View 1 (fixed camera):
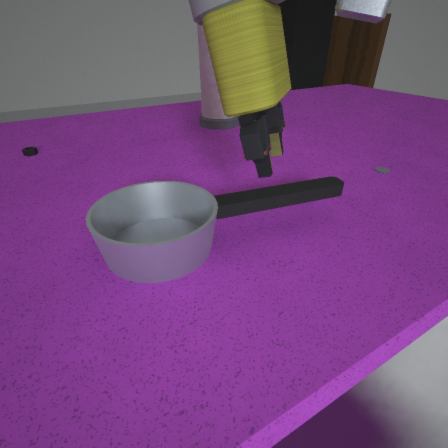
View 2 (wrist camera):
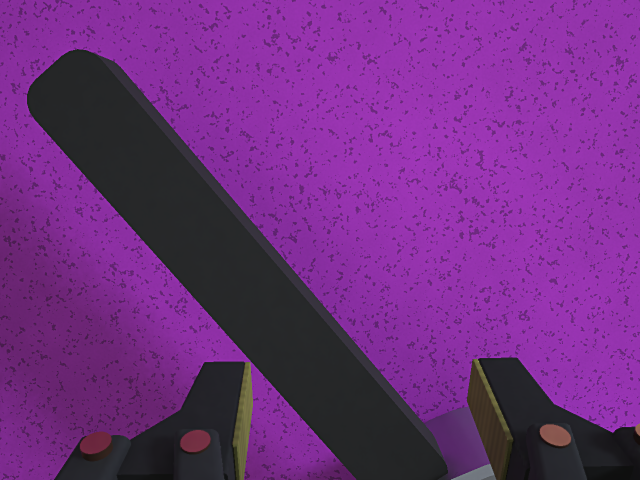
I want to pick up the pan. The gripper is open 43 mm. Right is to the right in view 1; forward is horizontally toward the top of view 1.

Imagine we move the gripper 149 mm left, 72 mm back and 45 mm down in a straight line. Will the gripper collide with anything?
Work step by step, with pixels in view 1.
Path of the gripper's tip: (272, 164) to (88, 254)
Height above the table: 76 mm to 31 mm
After 119 mm, a finger hits the pan at (125, 242).
Answer: Yes.
